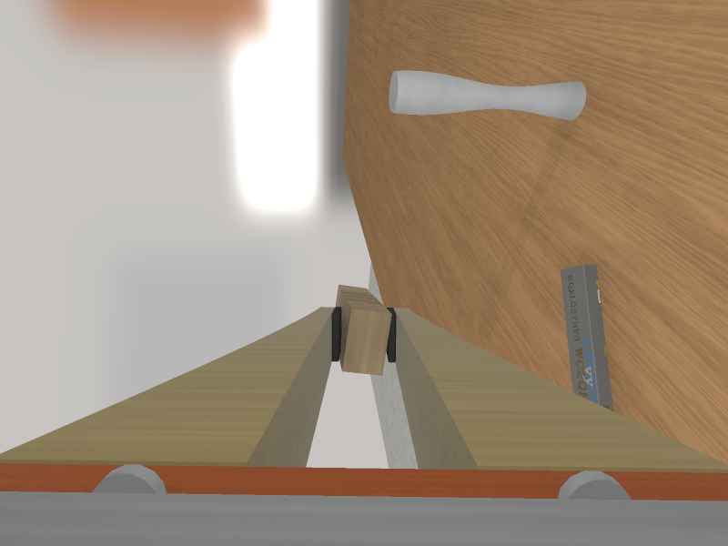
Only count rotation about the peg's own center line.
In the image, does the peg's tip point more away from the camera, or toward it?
Away

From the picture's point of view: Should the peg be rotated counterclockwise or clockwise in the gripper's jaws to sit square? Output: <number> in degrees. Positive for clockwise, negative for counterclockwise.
-7.9
